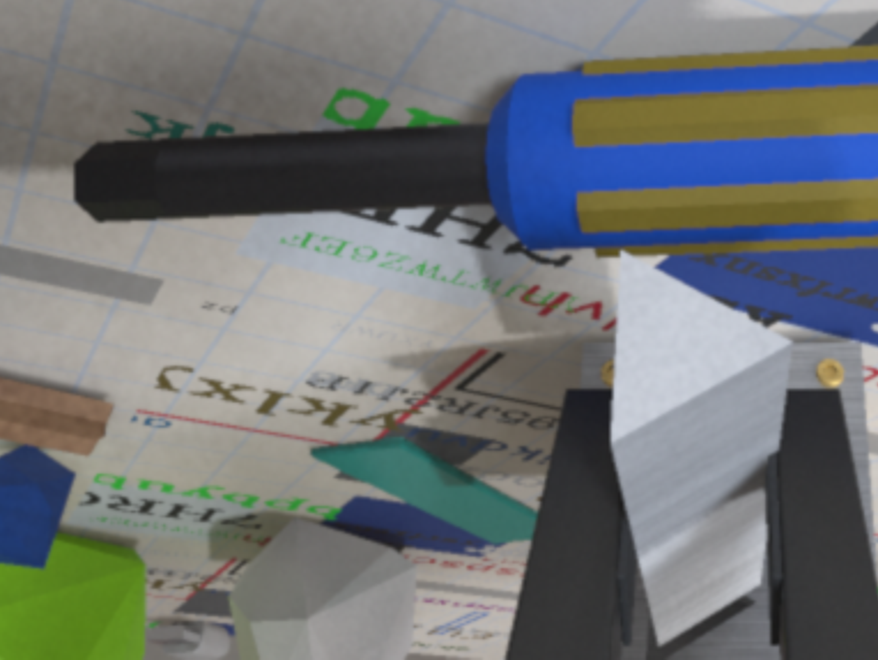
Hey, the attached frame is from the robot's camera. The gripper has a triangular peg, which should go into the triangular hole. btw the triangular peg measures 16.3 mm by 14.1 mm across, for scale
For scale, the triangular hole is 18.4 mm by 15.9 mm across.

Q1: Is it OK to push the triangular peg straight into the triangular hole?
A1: Not yet. Shift the triangular peg 2 mm to the left and 1 mm toward the bottom of the picture. Then slide it straight in.
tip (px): (693, 584)
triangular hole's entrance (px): (684, 602)
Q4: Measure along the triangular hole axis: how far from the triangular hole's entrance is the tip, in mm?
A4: Hard to tell when looking along the axis: probably 0 to 19 mm. A side view would settle it.
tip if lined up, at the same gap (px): (683, 592)
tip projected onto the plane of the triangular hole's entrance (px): (694, 594)
